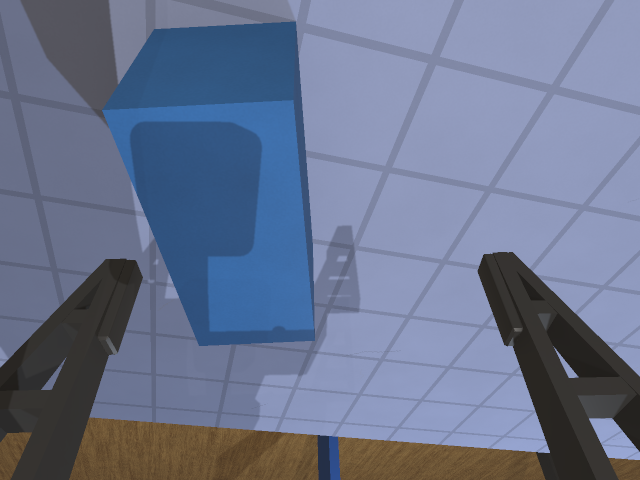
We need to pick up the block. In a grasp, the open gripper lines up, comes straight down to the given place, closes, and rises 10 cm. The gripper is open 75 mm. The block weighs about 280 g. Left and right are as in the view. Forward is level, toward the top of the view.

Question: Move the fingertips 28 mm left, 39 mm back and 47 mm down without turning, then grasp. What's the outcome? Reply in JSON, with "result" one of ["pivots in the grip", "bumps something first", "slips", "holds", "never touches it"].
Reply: {"result": "holds"}

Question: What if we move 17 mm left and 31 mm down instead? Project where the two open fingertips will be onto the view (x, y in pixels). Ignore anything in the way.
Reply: (103, 183) and (383, 179)

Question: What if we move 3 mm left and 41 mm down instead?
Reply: (168, 161) and (431, 157)

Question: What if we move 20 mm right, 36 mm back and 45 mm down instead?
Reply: (259, 240) and (474, 237)
